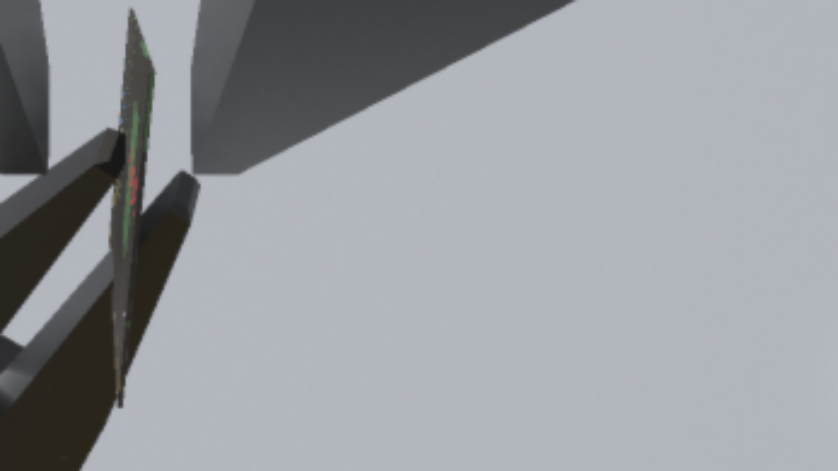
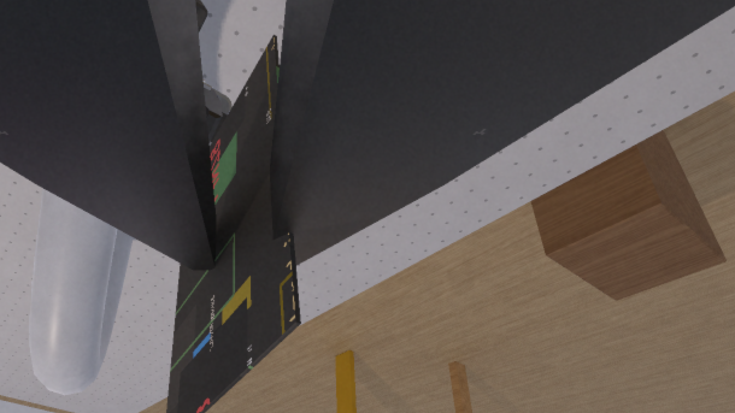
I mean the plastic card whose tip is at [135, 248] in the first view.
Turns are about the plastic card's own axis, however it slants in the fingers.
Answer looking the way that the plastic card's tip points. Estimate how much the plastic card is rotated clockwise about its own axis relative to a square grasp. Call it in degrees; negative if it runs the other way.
+28

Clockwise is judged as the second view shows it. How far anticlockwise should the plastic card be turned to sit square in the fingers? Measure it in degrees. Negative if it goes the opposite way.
+28

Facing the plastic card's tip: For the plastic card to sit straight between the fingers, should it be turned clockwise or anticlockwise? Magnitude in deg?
28° clockwise

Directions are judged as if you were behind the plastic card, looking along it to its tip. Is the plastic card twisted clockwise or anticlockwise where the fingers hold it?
Clockwise
